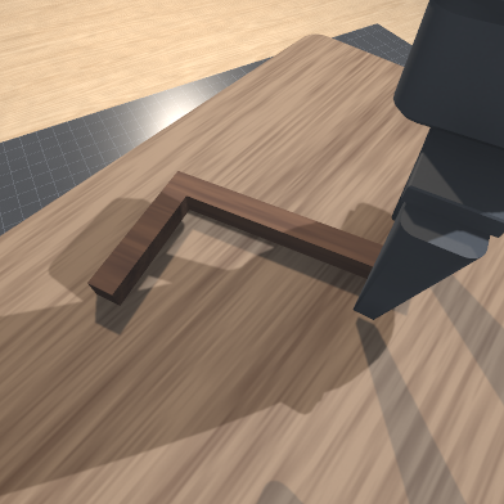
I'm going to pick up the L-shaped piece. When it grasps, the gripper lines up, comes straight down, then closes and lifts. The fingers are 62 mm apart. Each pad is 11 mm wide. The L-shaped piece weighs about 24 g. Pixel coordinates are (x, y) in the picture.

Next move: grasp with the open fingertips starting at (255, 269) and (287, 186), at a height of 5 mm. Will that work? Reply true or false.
true
